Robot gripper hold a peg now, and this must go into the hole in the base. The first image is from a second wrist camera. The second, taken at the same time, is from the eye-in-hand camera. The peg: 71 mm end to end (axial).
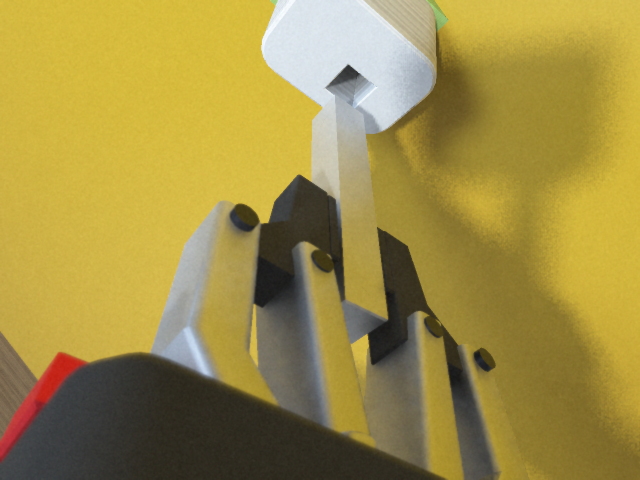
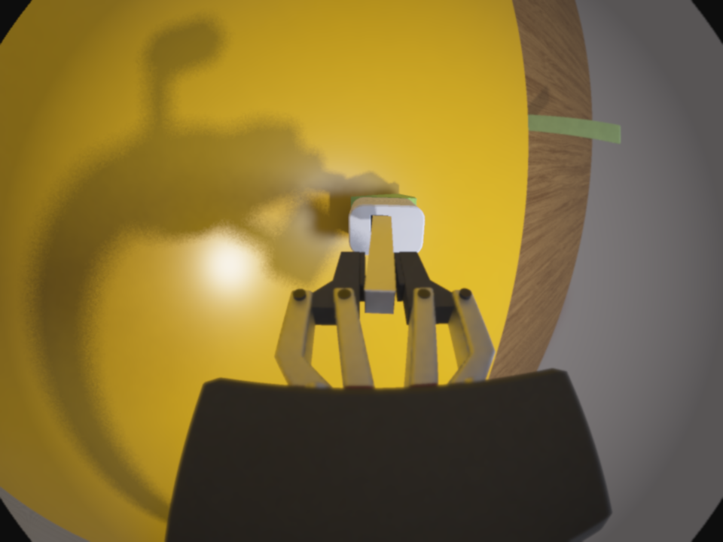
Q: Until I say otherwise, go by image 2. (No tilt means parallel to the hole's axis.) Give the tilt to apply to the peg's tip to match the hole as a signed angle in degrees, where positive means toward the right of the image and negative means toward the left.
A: -3°

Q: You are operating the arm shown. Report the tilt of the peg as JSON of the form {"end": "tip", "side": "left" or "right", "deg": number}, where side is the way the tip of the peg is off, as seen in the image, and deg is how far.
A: {"end": "tip", "side": "right", "deg": 3}

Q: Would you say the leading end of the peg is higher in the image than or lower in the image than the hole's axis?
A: higher

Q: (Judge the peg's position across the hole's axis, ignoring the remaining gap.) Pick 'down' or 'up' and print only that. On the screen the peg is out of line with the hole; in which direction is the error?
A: up

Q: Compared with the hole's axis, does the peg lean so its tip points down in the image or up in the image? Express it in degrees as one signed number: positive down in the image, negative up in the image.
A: -9

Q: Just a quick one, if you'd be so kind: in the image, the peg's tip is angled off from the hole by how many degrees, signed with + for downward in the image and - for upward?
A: -9°
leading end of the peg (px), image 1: [337, 116]
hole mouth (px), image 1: [350, 88]
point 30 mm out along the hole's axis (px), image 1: [339, 154]
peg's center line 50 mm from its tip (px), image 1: [344, 242]
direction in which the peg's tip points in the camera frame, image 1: [0.01, -0.73, 0.69]
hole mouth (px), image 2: [379, 223]
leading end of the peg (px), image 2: [381, 223]
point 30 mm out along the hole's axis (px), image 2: [381, 237]
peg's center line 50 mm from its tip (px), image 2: [380, 270]
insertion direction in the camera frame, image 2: [0.02, -0.40, 0.92]
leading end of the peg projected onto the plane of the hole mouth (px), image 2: [380, 219]
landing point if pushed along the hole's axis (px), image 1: [341, 92]
